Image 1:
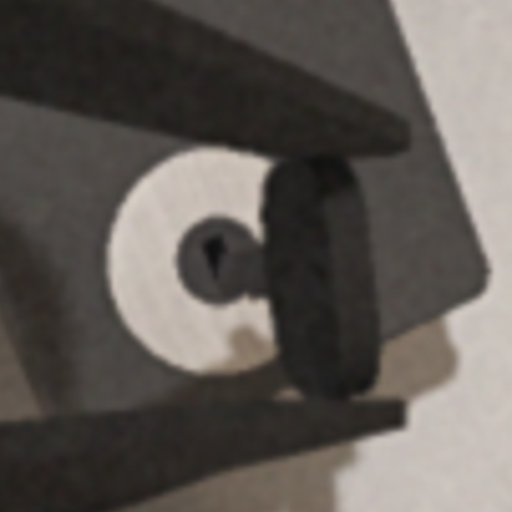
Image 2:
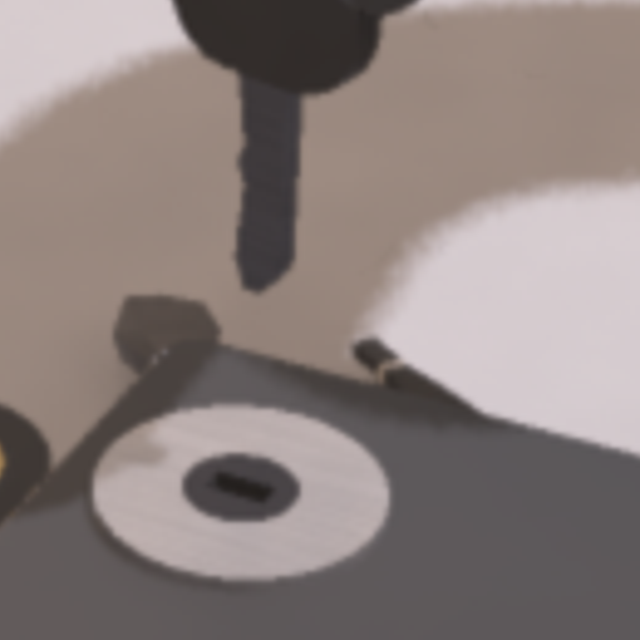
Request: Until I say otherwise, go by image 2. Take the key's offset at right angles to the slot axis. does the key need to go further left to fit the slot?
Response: yes
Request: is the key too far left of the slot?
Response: no
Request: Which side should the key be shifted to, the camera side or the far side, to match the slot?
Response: The camera side, 4 mm.
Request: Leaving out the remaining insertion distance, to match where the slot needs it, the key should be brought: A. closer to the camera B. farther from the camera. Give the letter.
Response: A
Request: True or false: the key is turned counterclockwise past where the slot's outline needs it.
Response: False
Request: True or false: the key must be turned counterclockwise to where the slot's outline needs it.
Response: True
